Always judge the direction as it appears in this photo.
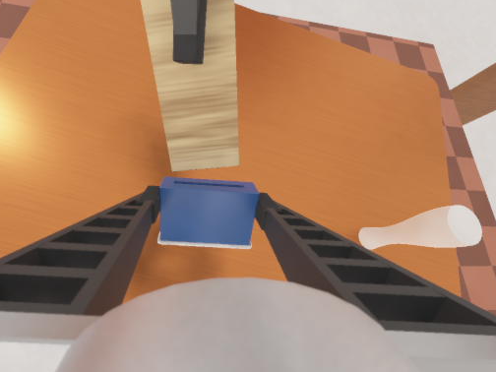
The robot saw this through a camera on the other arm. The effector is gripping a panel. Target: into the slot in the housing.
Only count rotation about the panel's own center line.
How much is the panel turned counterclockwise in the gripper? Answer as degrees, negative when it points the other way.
15.0
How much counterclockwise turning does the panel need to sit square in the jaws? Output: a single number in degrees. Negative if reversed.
-15.0
